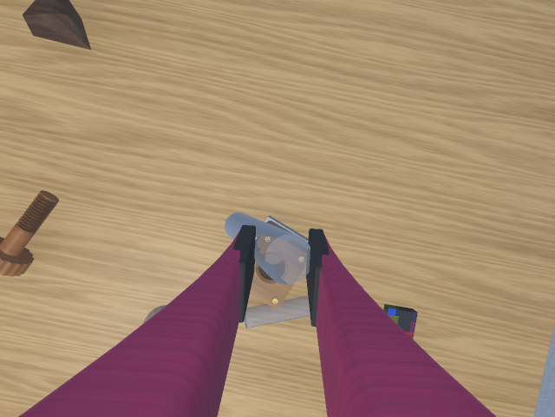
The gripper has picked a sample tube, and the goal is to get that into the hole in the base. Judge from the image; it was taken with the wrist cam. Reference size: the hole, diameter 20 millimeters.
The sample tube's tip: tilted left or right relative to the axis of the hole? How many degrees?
left, 16.8°
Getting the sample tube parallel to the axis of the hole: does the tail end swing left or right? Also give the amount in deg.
left, 16.8°
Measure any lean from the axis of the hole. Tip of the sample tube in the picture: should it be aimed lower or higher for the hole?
higher
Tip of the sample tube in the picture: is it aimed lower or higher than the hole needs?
lower
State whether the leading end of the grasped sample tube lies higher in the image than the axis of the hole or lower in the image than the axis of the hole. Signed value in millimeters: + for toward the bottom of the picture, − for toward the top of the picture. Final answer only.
-36.9
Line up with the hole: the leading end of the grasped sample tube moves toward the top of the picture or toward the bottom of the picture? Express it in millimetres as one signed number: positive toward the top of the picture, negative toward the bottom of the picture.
-36.9
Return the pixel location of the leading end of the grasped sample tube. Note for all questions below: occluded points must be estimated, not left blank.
(238, 225)
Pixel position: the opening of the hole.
(271, 267)
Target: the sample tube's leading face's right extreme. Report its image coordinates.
(250, 225)
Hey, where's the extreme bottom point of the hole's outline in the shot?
(271, 281)
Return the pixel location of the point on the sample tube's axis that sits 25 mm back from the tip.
(245, 230)
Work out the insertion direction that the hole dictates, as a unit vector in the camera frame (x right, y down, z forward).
[0.02, -0.10, 0.99]
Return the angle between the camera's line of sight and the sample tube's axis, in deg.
11.1°
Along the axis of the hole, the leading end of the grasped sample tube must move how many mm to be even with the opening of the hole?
Hard to tell from this far: probably 24 to 51 mm. A closer look would help.
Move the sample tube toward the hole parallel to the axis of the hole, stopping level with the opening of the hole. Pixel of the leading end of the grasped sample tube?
(245, 217)
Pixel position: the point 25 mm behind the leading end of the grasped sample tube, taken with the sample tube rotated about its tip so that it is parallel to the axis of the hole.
(232, 232)
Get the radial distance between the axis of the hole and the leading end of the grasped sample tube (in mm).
41.6 mm
